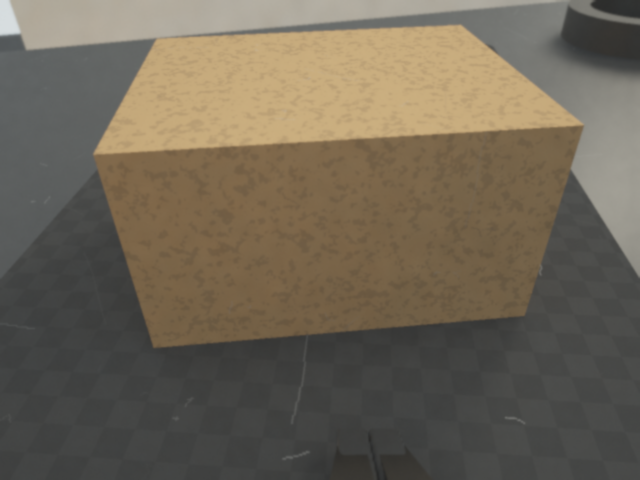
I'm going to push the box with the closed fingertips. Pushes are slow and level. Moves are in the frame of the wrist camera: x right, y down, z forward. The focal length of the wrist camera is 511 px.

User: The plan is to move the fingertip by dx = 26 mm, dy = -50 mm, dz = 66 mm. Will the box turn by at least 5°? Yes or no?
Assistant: Yes
